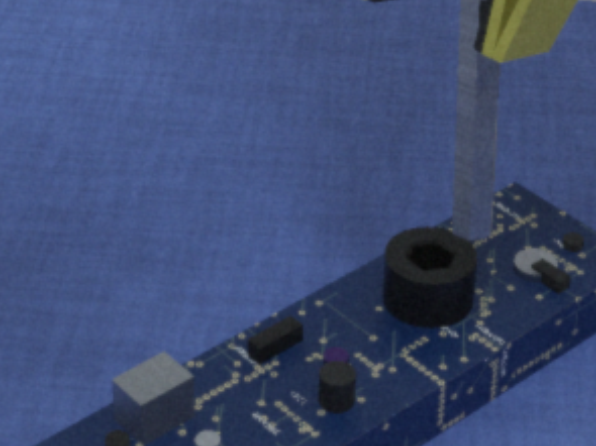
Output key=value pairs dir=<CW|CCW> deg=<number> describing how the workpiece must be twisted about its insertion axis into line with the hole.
dir=CW deg=6.9

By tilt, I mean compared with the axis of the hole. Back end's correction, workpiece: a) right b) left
a

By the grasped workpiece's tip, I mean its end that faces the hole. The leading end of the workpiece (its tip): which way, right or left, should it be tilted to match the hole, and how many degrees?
Left, 2.0°

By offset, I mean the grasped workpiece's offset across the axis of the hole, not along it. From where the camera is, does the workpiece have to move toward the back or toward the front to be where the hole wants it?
back

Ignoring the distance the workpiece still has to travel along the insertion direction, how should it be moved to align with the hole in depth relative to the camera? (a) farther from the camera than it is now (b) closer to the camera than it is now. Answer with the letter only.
a

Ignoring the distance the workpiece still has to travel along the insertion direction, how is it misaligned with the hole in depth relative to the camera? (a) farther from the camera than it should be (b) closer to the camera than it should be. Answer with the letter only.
b

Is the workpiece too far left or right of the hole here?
right

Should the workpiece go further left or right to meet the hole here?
left

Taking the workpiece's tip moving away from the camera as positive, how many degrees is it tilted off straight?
-7.4°

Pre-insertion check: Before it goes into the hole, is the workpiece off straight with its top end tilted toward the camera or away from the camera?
Its top end is tilted 7.4° away from the camera.
